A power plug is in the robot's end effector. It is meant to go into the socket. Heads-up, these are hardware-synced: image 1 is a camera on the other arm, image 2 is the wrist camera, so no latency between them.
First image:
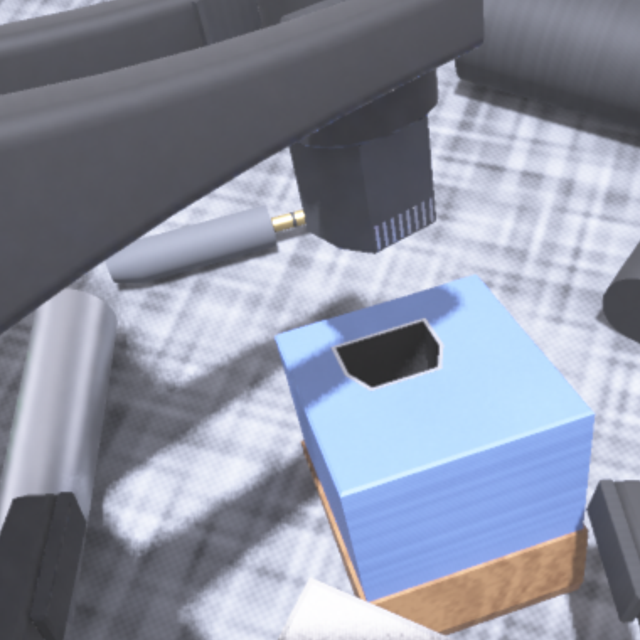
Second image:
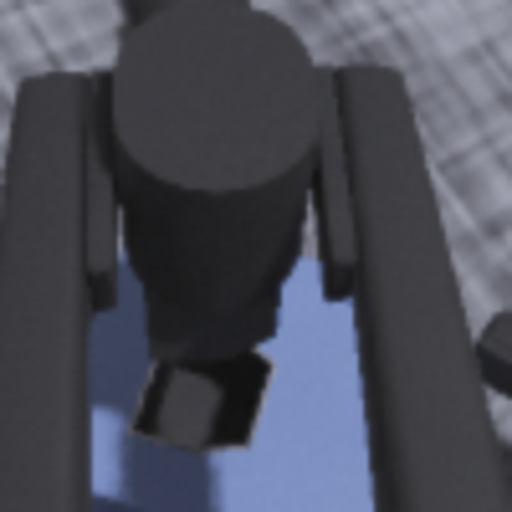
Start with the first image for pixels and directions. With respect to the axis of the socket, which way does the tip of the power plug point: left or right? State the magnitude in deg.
0.0°
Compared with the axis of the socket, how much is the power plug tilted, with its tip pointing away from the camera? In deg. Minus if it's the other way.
0.0
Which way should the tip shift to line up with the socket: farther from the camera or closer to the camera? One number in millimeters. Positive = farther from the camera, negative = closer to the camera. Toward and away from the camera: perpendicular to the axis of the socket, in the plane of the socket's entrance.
0
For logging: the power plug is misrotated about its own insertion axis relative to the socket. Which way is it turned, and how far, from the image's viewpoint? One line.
counterclockwise 20.0 degrees
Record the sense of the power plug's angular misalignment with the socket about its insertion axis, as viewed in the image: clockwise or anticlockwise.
anticlockwise
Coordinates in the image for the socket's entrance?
[391, 355]
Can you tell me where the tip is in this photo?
[377, 224]
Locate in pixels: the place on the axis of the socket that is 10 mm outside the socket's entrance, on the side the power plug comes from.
[384, 305]
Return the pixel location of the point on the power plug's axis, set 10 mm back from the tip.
[367, 156]
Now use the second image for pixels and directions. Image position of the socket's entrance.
[206, 388]
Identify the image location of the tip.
[210, 294]
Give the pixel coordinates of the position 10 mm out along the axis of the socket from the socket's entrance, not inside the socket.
[207, 354]
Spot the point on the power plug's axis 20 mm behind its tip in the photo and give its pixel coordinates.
[212, 195]
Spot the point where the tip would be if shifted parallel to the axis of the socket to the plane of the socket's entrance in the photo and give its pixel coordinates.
[208, 383]
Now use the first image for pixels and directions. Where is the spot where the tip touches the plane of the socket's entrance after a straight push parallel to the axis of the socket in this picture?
[396, 354]
